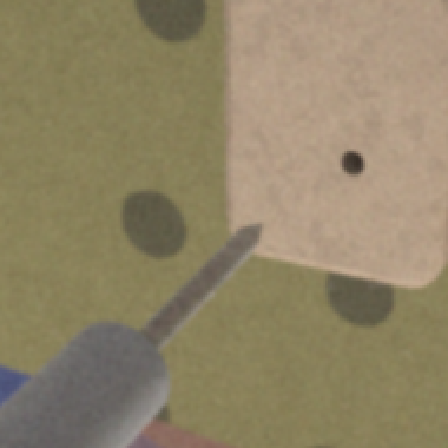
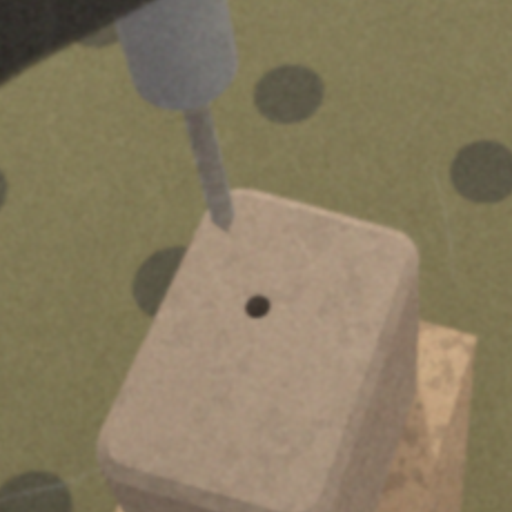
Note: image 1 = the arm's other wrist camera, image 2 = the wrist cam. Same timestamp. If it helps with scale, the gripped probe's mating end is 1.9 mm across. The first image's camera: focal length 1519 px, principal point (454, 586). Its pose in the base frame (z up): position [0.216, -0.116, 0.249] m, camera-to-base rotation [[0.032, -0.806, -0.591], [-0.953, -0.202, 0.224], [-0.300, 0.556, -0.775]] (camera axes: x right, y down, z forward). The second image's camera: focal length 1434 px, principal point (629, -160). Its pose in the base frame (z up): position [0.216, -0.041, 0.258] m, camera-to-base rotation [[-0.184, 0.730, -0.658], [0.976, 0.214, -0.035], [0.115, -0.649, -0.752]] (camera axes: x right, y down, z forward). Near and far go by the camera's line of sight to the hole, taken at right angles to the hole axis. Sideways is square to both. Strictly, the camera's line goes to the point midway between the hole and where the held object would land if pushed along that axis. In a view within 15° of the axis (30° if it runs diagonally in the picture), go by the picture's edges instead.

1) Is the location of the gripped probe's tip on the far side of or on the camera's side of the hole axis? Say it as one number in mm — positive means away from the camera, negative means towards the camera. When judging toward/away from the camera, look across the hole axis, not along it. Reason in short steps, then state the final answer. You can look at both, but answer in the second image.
The second image: tip at (226, 231), hole at (257, 306)
The first image: tip at (261, 224), hole at (352, 163)
Let g be the gap along the axis, d the offset away from the second image's camera, and s the offset to the right in the second image
s ≈ -1.2 mm
In the second image it looks 6.3 mm out along the axis: 0.4 g + 0.92 d + 0.01 s = 6.3
In the first image it looks -1.4 mm across the axis (down is positive): 0.96 d - 0.27 s = -1.4
Solving: g = 19.9 mm, d = -1.8 mm
So: -1.8
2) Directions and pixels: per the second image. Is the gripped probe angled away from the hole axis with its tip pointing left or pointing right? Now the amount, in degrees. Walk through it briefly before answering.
Tip at (226, 231)
20 mm back along its center line: (193, 98)
If it were straight, that would be at (198, 103)
The difference has a component of 4.6 px left
At about 15.16 px/mm, that's 4.6 / 15.16 = 0.3 mm
Its tail end leans asin(0.3 / 20) = 1° that way, so its tip points right
So: 1 degree right
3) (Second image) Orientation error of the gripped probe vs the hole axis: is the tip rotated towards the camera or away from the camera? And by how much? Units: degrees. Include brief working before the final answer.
Tip at (226, 231)
20 mm back along its center line: (193, 98)
If it were straight, that would be at (198, 103)
The difference has a component of 6.3 px away from the camera
At about 12.34 px/mm, that's 6.3 / 12.34 = 0.5 mm
Its tail end leans asin(0.5 / 20) = 1° that way, so its tip points towards the camera
So: 1 degree towards
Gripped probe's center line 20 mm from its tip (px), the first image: (148, 341)
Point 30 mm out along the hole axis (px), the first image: (206, 304)
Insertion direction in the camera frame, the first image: [0.30, -0.56, 0.77]
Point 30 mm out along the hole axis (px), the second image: (226, 146)
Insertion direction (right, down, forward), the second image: [-0.11, 0.65, 0.75]
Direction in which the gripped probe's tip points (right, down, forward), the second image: [-0.09, 0.66, 0.74]
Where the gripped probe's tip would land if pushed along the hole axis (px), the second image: (248, 329)
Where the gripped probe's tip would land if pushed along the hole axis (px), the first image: (353, 138)
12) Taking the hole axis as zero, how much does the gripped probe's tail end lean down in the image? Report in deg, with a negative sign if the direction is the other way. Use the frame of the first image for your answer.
1
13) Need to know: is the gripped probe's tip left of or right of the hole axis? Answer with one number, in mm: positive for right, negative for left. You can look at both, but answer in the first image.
0.2
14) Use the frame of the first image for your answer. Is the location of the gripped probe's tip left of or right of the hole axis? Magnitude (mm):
0.2 mm right
